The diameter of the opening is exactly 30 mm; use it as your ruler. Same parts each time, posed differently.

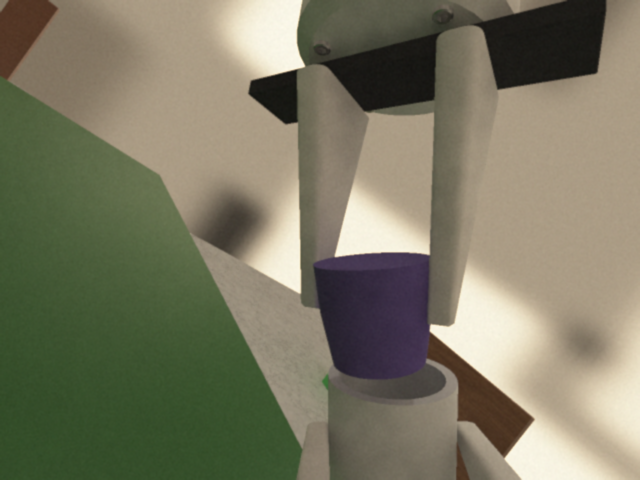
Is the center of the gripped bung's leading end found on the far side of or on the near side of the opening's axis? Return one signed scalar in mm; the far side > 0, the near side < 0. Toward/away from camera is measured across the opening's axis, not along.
-6.2
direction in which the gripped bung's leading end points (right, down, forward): [0.08, 0.99, 0.07]

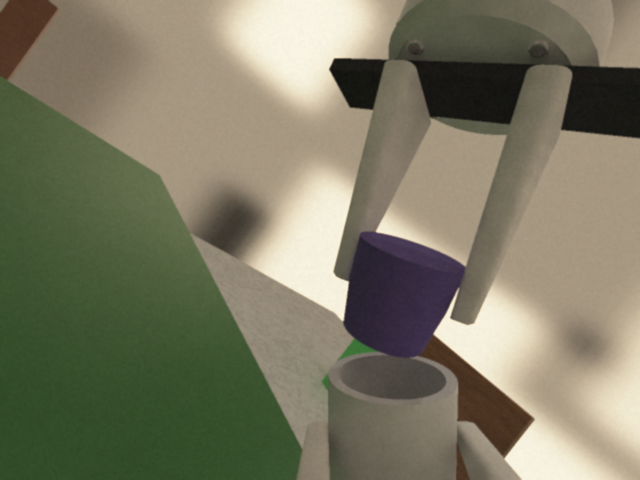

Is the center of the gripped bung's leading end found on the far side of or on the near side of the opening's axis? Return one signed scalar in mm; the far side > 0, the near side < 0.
6.1
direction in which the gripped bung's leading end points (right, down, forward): [-0.28, 0.93, 0.22]

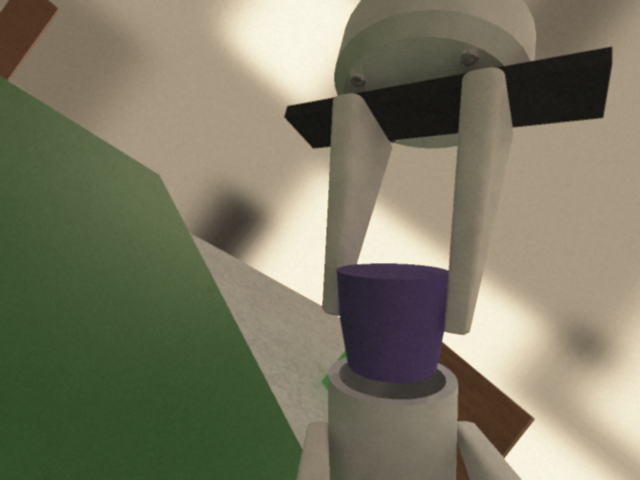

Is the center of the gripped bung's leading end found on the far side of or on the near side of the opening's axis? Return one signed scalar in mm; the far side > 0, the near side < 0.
0.0
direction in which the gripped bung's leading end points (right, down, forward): [0.00, 1.00, 0.06]

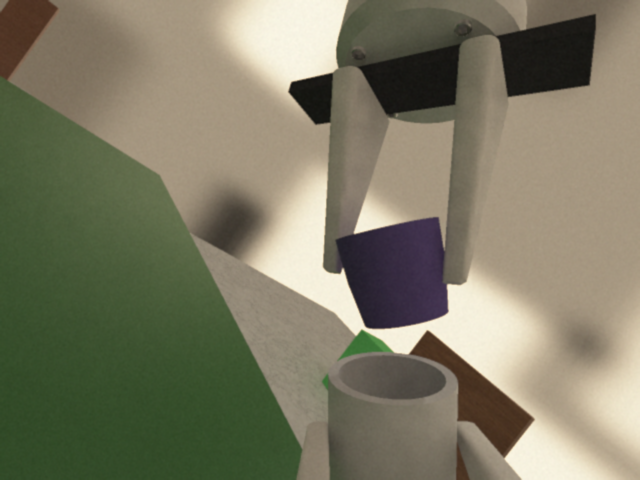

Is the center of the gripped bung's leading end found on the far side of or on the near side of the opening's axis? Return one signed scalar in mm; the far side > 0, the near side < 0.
5.9
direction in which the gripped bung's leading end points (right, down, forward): [0.21, 0.98, -0.07]
